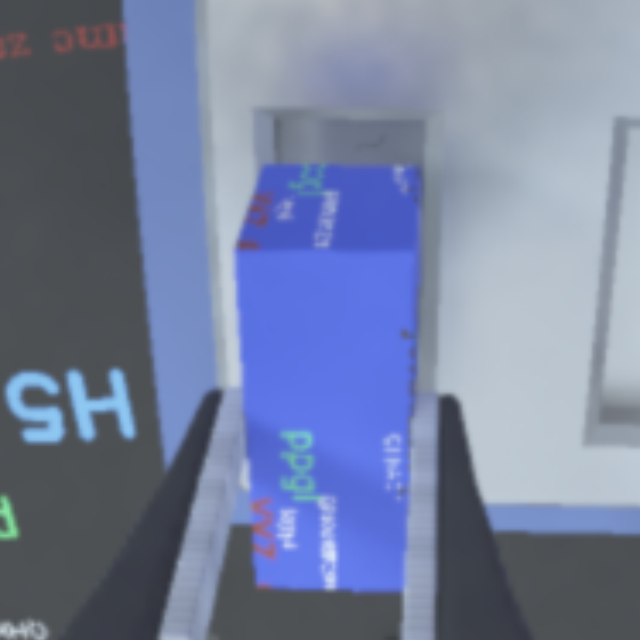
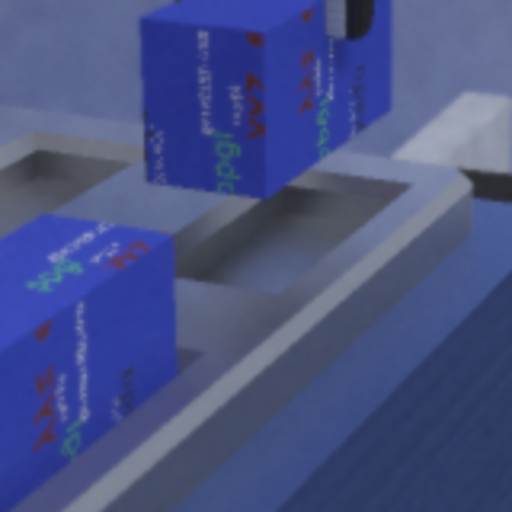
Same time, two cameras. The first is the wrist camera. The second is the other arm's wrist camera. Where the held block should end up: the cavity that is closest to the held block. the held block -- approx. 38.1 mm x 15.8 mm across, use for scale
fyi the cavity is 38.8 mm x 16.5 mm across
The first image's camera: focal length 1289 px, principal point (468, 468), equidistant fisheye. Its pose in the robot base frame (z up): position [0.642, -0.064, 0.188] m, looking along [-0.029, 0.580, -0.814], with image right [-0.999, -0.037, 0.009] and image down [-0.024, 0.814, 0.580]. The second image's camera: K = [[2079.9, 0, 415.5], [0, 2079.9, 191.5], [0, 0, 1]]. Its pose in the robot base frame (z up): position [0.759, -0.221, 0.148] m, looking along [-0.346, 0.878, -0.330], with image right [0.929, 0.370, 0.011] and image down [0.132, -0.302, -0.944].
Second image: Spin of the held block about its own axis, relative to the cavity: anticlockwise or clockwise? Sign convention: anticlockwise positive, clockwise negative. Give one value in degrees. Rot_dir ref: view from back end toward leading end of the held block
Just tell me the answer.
0
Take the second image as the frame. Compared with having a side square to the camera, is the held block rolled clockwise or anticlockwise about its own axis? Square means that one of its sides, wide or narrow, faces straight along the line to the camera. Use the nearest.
Clockwise
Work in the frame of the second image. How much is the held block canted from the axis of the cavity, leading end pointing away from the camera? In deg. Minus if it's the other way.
0
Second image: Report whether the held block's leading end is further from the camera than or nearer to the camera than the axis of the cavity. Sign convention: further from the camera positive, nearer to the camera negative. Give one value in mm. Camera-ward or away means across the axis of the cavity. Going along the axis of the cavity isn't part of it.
0
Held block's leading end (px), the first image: (343, 330)
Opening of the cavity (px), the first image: (349, 285)
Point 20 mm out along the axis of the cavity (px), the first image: (335, 376)
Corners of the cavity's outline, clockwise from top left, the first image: (271, 124), (425, 126), (419, 428), (283, 425)
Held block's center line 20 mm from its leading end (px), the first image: (328, 433)
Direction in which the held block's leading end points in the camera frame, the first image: [-0.01, -0.58, 0.82]
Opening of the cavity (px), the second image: (277, 224)
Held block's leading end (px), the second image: (275, 145)
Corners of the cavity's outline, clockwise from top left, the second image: (145, 265), (283, 170), (395, 186), (269, 286)
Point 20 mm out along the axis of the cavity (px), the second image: (275, 72)
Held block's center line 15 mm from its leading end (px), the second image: (273, 29)
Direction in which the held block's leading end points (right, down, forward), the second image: [-0.01, 0.94, 0.33]
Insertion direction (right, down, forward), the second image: [-0.01, 0.94, 0.33]
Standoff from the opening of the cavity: 10 mm
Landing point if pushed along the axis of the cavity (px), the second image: (276, 223)
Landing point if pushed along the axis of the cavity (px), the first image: (350, 285)
